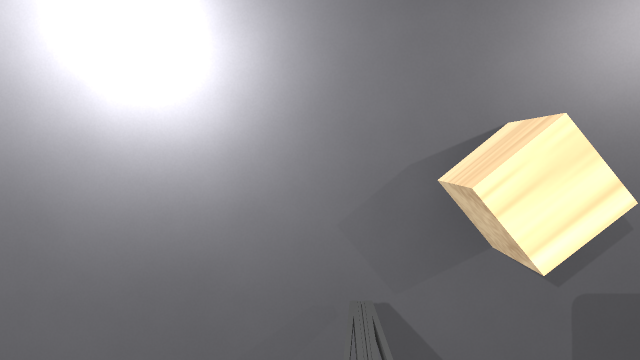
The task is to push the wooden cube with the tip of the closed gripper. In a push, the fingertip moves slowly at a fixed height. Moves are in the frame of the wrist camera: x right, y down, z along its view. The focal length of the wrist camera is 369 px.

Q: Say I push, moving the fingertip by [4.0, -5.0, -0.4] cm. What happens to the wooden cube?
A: It slides, and turns clockwise by about 40° (seen from above).

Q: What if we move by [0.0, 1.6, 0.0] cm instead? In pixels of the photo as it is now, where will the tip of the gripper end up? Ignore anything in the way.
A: [360, 355]

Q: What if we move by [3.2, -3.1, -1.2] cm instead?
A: [472, 215]

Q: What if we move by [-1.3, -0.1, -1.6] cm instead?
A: [319, 321]

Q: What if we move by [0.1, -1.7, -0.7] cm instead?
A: [365, 258]
